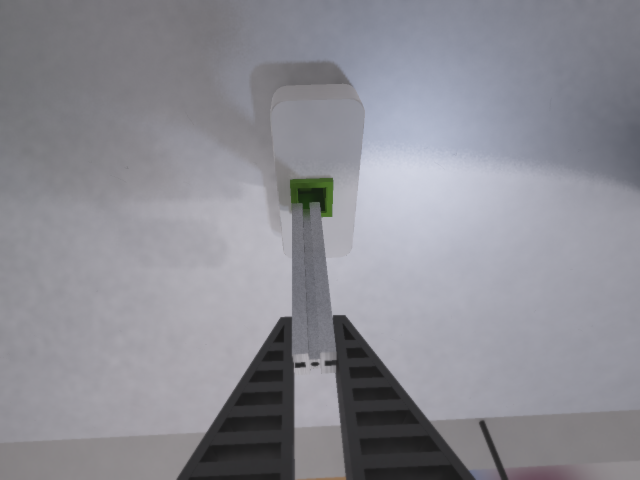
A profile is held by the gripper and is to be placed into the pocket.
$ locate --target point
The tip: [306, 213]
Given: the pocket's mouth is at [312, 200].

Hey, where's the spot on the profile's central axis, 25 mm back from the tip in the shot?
[308, 243]
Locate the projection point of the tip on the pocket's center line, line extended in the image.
[312, 209]
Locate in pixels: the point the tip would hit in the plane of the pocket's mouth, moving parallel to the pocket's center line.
[306, 205]
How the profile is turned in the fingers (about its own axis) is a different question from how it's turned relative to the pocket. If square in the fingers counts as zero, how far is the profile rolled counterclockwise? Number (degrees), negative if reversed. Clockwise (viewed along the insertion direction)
3
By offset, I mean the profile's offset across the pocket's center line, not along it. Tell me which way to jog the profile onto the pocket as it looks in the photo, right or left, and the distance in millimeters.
Right, 3.6 millimeters
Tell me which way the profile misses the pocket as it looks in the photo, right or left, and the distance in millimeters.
Left, 3.6 millimeters
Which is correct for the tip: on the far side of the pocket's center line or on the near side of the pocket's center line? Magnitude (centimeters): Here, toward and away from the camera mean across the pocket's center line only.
Far side, 0.29 cm
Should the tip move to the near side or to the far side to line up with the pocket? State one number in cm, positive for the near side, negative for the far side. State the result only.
0.29
